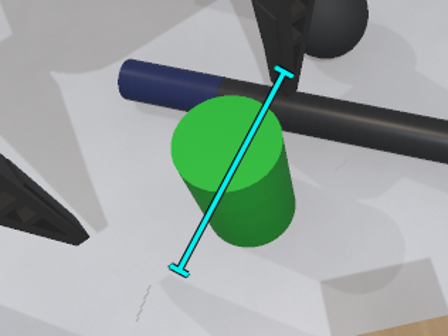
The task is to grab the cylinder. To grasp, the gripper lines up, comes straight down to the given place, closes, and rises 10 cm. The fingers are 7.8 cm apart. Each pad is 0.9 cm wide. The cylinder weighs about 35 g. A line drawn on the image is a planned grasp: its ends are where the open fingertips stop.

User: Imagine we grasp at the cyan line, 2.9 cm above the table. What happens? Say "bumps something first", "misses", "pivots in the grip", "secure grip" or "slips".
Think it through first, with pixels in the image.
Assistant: Open fingertips: [179, 270] and [284, 72]
Way in: clear.
The fingers overlap it by 1.7 cm from their tips.
Width at the pads: 3.2 cm
Once gripped, the pads press on it head-on.
Weight: about 35 g
Center of mass: [240, 177], 0.1 cm horizontally from the middle of where it's gripped
The pads can hold that.
Answer: secure grip
